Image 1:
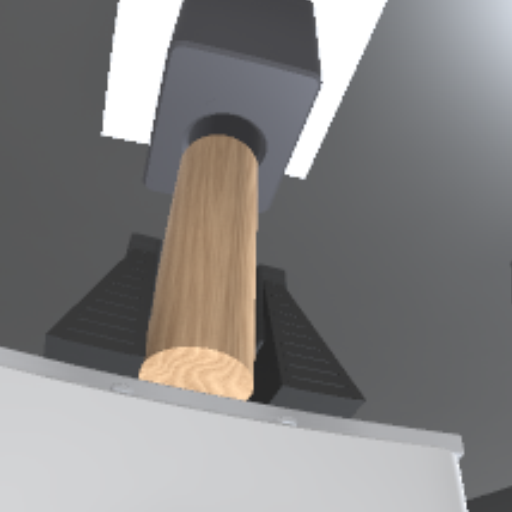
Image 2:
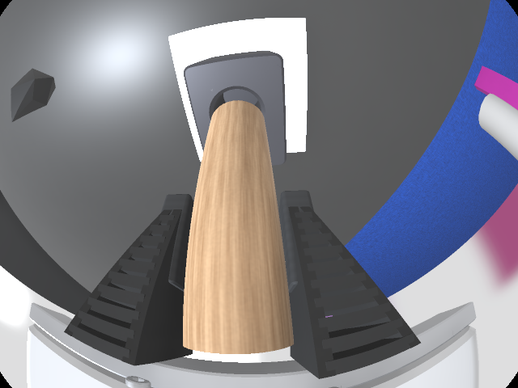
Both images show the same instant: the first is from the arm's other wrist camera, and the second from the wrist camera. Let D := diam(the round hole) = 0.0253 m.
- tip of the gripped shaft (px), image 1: (218, 168)
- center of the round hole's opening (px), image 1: (224, 146)
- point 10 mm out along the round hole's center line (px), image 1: (221, 166)
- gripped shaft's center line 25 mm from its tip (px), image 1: (213, 215)
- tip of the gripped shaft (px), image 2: (237, 124)
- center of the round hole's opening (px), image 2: (236, 113)
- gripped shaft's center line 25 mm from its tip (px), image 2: (236, 160)
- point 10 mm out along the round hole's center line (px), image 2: (235, 120)
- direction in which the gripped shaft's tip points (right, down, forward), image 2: [-0.06, -0.79, 0.61]
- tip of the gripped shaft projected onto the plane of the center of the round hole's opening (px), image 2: (239, 115)
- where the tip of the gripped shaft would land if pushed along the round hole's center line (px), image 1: (221, 143)
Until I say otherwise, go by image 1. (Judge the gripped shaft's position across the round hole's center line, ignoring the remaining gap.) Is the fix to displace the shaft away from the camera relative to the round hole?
Yes
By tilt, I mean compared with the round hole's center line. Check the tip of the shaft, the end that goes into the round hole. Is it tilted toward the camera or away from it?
Away from it
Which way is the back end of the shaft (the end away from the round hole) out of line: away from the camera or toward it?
Toward it
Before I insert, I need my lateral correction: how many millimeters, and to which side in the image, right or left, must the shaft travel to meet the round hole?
0.9 mm, right
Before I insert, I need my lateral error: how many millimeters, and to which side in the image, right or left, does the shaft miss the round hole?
0.9 mm, left
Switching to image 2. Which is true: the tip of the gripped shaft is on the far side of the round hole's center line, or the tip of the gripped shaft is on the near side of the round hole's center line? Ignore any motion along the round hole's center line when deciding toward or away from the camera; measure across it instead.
far side
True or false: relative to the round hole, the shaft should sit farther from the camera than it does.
False
